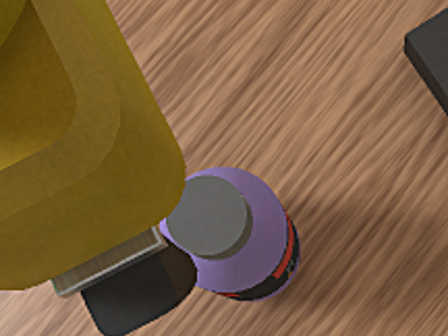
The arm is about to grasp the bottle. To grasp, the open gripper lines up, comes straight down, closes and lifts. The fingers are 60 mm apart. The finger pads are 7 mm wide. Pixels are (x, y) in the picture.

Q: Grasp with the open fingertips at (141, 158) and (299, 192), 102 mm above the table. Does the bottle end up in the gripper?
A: No.
